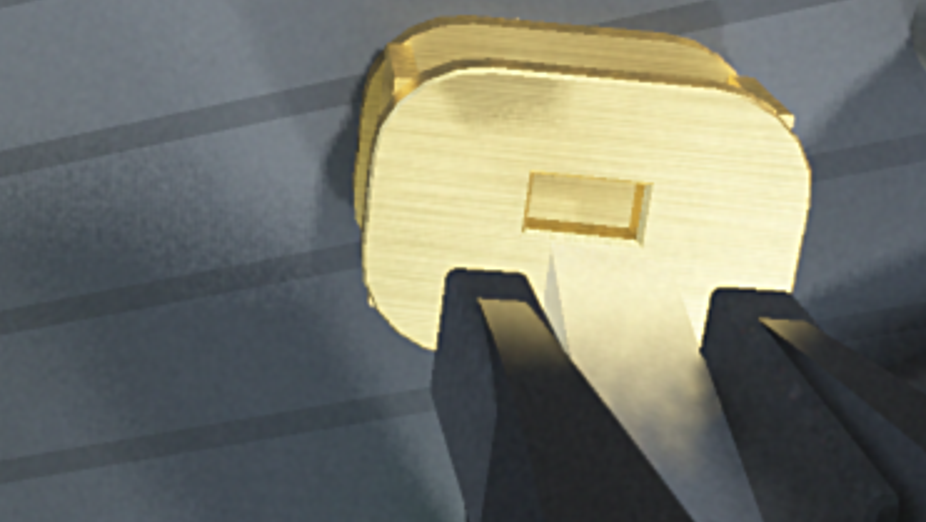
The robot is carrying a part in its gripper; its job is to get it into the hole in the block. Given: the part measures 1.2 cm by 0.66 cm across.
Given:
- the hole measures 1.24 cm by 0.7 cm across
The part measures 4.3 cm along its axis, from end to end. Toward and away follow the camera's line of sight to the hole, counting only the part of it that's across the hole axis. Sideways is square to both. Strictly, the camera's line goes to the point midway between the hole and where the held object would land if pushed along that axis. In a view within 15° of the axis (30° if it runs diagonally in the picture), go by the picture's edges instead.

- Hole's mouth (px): (586, 209)
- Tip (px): (605, 281)
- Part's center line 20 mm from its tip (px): (631, 386)
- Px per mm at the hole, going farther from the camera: 8.1
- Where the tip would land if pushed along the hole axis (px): (583, 235)
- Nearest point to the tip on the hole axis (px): (608, 253)
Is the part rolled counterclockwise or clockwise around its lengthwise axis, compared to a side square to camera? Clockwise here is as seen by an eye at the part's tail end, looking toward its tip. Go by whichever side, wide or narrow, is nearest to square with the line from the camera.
Clockwise
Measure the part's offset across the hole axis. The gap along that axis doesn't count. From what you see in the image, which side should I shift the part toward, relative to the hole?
The right
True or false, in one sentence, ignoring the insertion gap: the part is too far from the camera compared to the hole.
True, it is too far from the camera.
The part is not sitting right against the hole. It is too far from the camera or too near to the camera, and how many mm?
Too far from the camera, by 2.9 mm.
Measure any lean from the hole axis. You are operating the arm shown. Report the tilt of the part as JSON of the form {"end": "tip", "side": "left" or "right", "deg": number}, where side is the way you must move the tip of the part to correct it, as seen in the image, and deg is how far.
{"end": "tip", "side": "left", "deg": 6}
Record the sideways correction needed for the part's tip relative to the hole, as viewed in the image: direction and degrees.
Left, 6°
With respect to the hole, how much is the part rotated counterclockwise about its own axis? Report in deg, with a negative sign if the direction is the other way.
0
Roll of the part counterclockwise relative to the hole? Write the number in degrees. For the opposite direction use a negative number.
0
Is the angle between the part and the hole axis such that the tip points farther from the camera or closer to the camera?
Farther
